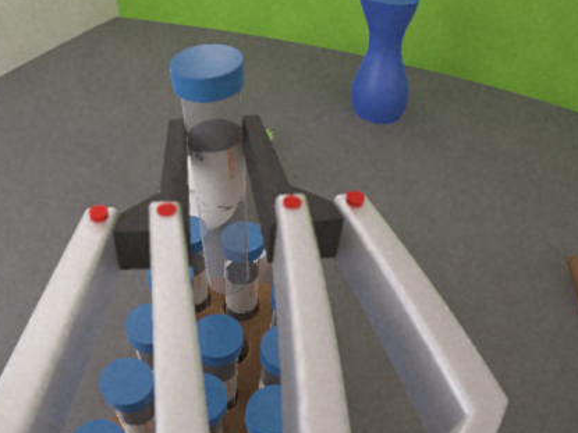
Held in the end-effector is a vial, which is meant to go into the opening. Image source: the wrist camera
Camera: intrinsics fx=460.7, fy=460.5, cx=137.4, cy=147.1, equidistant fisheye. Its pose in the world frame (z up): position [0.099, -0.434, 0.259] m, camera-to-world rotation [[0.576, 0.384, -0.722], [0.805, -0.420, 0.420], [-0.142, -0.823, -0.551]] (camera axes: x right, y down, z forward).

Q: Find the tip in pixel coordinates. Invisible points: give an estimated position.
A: [228, 278]
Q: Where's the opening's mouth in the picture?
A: [230, 347]
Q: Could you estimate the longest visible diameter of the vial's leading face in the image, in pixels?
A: 37
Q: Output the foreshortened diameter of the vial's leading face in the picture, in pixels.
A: 29
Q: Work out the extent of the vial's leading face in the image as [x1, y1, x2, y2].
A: [209, 264, 246, 293]
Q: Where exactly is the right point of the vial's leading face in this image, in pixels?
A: [246, 277]
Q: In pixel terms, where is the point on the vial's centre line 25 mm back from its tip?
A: [225, 240]
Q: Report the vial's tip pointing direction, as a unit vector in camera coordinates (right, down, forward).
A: [0.19, 0.79, 0.59]
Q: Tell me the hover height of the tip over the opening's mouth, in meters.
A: 0.0605
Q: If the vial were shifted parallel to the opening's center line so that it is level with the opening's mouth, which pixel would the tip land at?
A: [227, 351]
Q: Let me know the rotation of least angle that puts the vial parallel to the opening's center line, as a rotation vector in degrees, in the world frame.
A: [-4, -1, 0]
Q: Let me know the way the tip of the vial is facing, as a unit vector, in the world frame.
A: [-0.01, 0.07, -1.00]
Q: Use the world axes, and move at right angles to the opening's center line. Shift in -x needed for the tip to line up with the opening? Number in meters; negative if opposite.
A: 0.0008
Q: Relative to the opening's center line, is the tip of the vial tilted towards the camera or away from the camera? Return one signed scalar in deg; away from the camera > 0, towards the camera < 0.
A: 3
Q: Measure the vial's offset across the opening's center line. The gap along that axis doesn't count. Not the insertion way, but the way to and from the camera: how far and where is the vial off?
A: 2.4 mm too close to the camera
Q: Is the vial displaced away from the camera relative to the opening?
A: No
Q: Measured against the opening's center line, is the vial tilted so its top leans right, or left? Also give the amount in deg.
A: 2° left
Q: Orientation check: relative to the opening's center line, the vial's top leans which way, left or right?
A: Left
